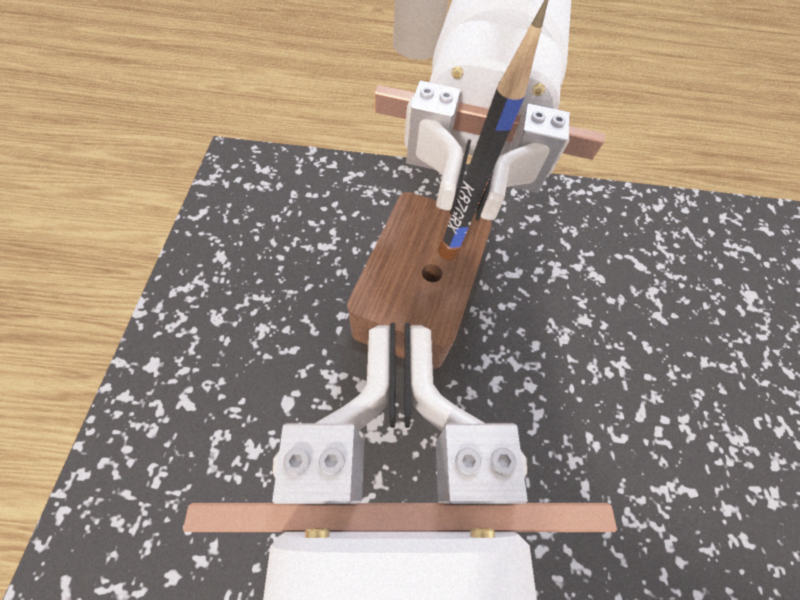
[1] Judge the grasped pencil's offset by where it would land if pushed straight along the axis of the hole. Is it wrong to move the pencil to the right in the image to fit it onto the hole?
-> Yes
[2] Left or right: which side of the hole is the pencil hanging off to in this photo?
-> right
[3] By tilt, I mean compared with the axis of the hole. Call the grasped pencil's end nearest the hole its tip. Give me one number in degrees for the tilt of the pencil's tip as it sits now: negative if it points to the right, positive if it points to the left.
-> +3°
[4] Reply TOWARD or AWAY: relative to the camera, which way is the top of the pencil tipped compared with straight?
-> AWAY
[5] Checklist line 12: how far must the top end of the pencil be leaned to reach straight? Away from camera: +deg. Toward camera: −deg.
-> -2°
